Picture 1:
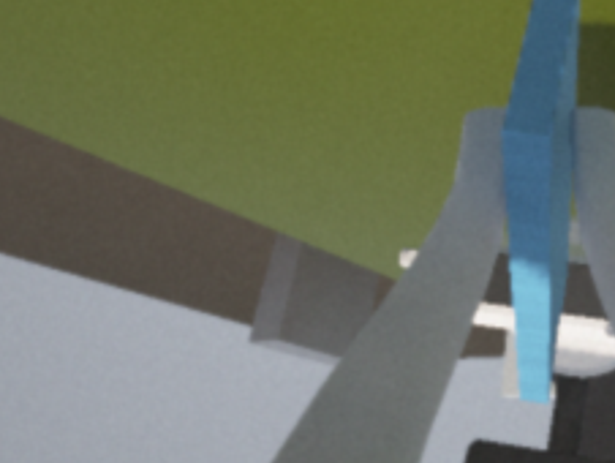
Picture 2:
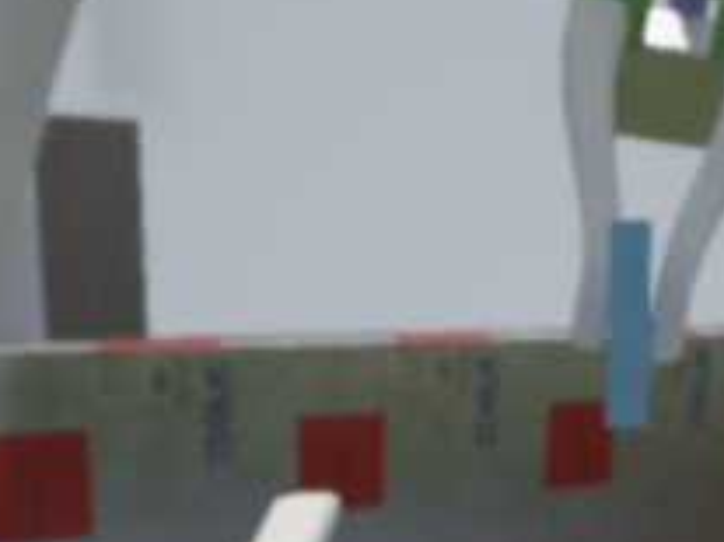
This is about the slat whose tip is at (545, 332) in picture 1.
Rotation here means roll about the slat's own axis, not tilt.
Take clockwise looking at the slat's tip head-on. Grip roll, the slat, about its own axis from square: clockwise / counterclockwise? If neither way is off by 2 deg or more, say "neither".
Counterclockwise
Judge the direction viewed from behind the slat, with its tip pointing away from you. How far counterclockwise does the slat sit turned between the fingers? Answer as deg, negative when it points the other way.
-9
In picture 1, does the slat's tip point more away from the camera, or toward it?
Away
